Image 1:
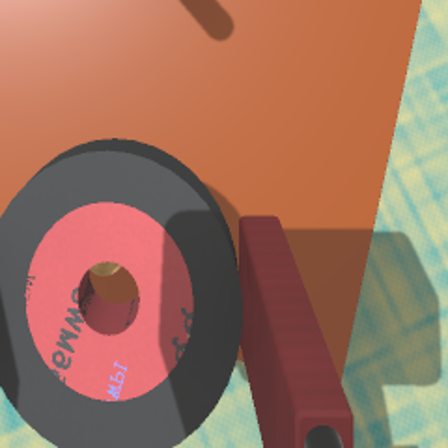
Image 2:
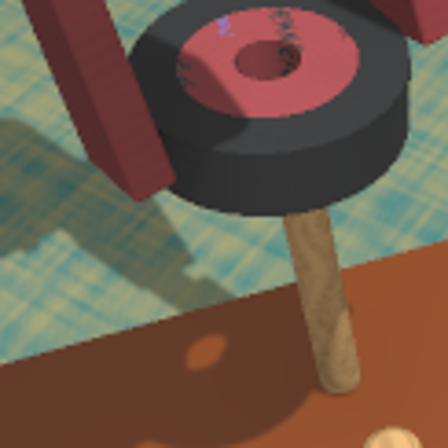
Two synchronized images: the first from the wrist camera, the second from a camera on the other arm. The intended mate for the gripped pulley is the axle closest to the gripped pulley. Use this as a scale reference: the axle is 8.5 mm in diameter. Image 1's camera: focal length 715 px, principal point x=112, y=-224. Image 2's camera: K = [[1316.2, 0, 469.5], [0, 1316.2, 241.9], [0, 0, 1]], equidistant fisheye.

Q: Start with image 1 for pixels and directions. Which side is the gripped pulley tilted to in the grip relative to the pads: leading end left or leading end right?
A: right
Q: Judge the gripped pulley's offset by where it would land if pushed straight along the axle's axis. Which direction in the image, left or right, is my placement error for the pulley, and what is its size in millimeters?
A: Right, 3 mm
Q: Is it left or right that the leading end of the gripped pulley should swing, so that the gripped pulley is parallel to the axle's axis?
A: left
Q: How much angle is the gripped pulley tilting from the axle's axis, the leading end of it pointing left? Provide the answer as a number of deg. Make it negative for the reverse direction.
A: -7
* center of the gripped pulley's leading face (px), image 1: x=117, y=270
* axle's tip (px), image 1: x=103, y=254
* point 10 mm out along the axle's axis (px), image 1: x=103, y=272
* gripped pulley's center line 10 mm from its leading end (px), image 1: x=110, y=290
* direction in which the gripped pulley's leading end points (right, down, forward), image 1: [0.12, 0.30, 0.95]
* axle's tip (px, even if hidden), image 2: x=293, y=157
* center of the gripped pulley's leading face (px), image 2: x=272, y=125
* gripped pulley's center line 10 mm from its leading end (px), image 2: x=268, y=77
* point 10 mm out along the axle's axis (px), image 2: x=284, y=115
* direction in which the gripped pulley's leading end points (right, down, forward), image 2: [-0.05, 0.71, 0.71]
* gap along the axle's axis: 10 mm
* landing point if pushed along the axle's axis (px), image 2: x=280, y=165
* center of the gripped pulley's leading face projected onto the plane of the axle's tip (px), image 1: x=116, y=253
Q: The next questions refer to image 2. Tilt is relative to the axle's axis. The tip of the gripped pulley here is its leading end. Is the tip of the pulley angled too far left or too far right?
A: Too far left
